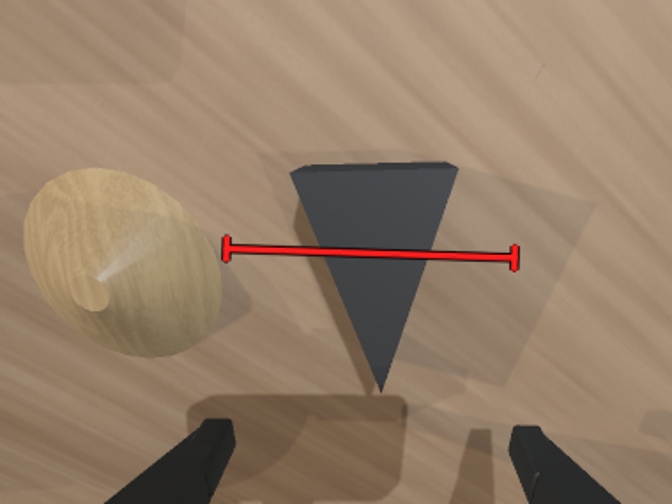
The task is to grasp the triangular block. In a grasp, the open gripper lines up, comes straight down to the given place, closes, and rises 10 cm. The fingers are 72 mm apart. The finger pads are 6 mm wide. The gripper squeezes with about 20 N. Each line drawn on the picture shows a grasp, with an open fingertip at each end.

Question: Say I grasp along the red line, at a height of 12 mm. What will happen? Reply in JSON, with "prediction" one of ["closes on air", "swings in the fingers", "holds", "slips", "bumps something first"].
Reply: {"prediction": "holds"}
